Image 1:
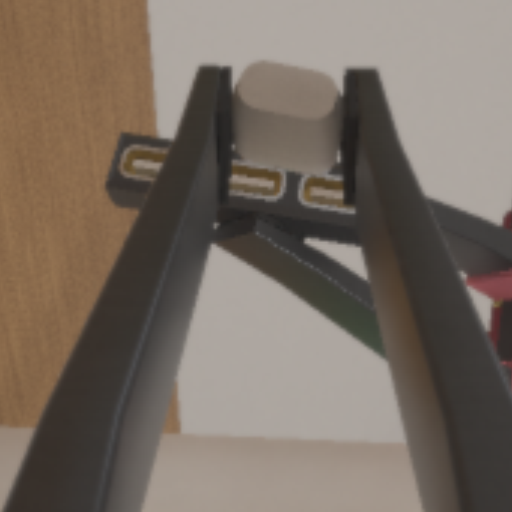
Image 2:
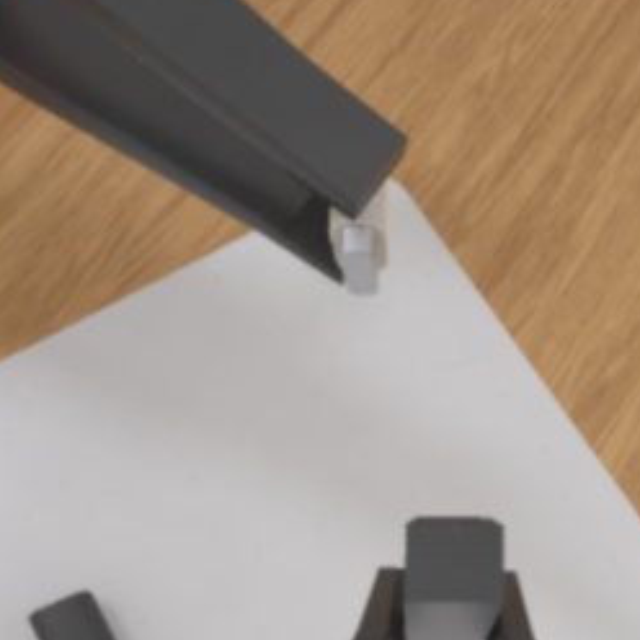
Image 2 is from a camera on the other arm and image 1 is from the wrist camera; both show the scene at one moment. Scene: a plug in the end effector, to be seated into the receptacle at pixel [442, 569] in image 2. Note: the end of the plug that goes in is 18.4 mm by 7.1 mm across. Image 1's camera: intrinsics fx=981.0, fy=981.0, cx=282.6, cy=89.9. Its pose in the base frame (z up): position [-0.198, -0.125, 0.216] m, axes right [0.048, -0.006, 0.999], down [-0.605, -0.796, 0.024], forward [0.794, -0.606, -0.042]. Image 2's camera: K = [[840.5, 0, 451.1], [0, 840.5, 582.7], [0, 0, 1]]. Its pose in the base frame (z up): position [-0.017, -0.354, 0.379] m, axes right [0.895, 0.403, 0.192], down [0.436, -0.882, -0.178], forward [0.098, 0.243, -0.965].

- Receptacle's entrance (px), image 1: [247, 179]
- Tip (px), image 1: [286, 155]
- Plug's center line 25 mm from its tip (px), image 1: [287, 97]
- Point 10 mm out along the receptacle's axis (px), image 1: [244, 163]
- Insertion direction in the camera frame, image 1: [0.05, 0.49, 0.87]
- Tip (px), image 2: [359, 275]
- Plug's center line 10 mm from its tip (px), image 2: [360, 233]
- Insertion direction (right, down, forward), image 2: [-0.01, 0.98, -0.21]
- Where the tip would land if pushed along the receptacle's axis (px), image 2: [350, 548]
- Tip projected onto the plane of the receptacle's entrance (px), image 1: [297, 257]

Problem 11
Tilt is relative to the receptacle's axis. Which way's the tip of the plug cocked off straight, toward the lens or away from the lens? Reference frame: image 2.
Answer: Away

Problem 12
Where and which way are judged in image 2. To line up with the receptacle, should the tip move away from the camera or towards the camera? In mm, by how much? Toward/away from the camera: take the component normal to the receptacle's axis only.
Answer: Away, 17.2 mm

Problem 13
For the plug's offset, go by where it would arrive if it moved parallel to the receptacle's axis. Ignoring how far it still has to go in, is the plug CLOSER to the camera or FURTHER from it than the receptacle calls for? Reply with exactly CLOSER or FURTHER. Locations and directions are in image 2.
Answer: CLOSER

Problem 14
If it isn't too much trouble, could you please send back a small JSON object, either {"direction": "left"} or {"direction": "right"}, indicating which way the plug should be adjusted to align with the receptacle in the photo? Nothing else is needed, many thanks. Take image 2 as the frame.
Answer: {"direction": "right"}

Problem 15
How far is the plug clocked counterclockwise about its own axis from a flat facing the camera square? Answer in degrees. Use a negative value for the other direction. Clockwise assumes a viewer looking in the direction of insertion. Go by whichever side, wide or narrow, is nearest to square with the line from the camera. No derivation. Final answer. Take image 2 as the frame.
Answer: -6

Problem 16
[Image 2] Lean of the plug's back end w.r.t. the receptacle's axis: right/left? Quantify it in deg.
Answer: 0°

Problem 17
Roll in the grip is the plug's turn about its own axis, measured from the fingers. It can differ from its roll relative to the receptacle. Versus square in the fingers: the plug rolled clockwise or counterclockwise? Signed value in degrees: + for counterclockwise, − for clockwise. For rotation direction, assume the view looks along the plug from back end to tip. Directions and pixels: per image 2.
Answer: -12
